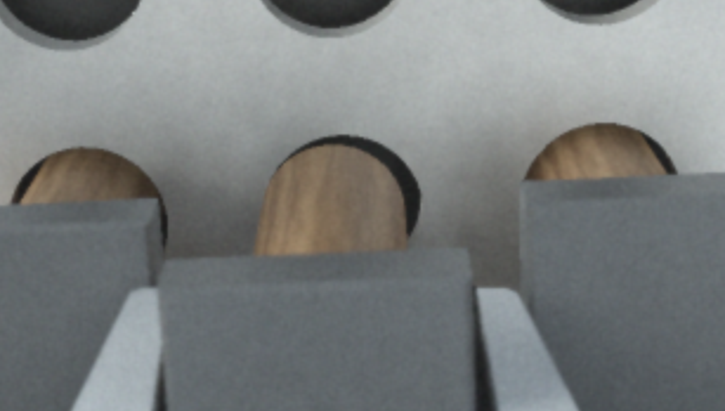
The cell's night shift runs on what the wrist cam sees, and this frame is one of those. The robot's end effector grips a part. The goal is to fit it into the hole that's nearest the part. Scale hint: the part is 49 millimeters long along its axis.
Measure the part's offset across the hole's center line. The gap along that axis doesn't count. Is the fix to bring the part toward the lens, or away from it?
Away from the lens, 1.8 mm.
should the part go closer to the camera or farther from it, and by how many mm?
farther from the camera, 1.8 mm
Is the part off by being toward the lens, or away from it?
Toward the lens, 1.8 mm.
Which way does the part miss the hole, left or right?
left
